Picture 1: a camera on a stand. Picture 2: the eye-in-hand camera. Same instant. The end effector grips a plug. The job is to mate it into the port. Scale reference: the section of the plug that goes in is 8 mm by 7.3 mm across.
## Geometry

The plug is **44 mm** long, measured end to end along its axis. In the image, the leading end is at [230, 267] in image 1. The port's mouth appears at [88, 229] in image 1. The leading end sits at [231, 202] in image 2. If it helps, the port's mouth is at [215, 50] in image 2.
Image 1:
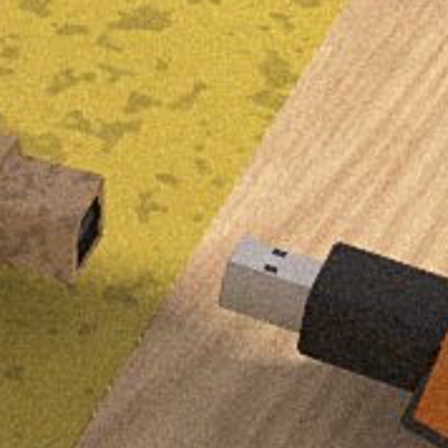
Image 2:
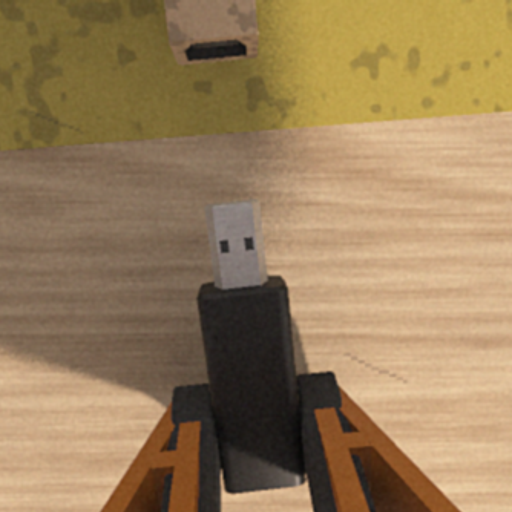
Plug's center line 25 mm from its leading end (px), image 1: [408, 327]
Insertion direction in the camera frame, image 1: [-0.92, -0.24, 0.30]
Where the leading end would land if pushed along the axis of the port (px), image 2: [215, 50]
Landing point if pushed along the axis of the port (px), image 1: [88, 229]

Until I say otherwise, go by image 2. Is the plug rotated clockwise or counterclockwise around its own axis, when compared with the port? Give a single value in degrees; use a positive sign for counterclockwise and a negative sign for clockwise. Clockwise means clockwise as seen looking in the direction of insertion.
-1

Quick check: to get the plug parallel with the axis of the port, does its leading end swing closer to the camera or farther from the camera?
Farther

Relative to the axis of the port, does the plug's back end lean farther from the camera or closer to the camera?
Farther

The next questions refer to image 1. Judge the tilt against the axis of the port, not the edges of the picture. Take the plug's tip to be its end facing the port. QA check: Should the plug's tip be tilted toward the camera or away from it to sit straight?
The tip should be tilted 4° away from the camera.

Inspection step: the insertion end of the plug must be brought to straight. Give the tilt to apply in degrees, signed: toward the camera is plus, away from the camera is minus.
-4°
